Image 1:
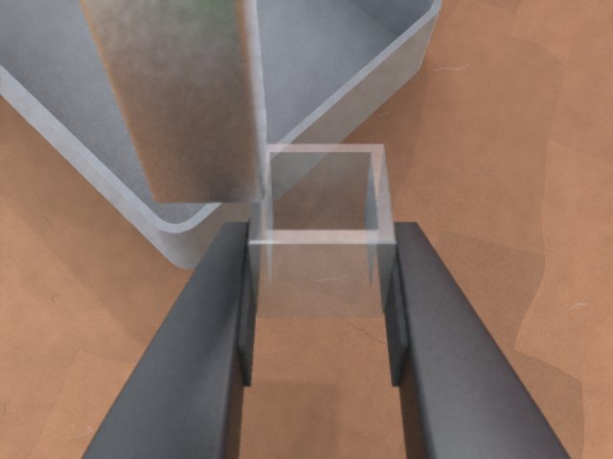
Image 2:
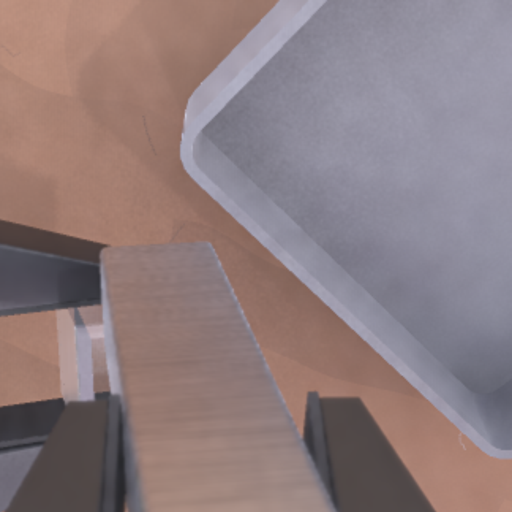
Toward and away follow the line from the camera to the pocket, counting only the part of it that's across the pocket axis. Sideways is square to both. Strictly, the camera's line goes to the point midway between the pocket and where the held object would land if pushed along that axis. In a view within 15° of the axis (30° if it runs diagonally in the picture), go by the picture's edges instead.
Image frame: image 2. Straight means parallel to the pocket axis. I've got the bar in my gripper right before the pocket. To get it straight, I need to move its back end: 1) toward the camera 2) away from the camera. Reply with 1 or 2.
2
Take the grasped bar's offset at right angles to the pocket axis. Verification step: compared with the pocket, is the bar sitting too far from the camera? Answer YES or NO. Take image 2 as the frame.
NO
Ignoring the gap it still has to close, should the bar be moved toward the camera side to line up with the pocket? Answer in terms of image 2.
No
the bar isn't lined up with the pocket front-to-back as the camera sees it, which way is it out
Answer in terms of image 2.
forward, toward the camera
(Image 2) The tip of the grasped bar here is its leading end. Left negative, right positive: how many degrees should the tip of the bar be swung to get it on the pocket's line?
-7°
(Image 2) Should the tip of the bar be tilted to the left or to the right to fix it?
The tip should be tilted to the left.
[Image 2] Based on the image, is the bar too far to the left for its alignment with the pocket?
No
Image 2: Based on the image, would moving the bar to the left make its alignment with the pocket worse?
No
